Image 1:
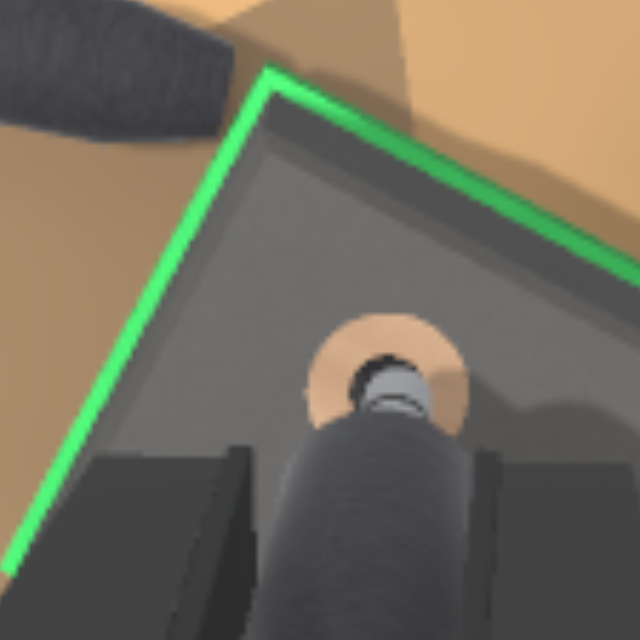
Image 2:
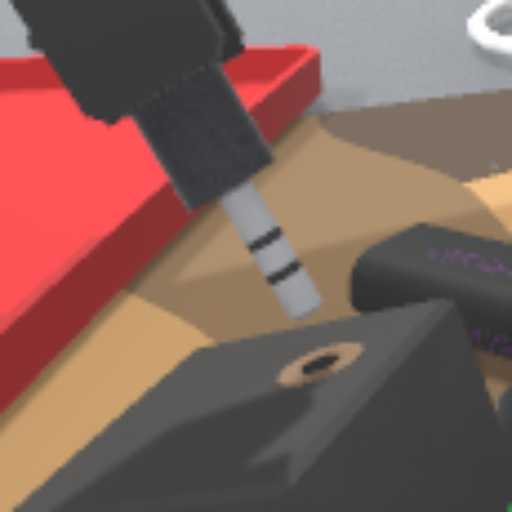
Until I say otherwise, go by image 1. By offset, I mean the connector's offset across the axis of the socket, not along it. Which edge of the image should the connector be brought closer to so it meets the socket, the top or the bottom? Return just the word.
bottom
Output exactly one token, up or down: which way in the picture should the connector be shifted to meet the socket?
down
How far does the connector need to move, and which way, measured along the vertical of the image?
0.9 mm toward the bottom
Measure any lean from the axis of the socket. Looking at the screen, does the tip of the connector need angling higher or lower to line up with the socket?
Lower
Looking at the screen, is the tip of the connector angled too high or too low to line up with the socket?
Too high
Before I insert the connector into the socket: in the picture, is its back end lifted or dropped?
Dropped
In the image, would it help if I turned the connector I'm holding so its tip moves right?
No
